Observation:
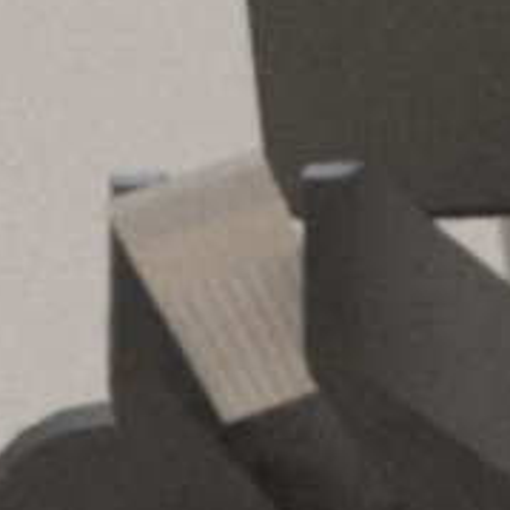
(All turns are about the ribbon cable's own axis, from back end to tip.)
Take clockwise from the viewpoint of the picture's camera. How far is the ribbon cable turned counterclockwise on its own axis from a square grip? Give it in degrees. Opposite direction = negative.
20
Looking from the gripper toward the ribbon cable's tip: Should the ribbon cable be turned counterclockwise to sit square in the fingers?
Yes
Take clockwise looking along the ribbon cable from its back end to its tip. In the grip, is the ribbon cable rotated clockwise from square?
Yes
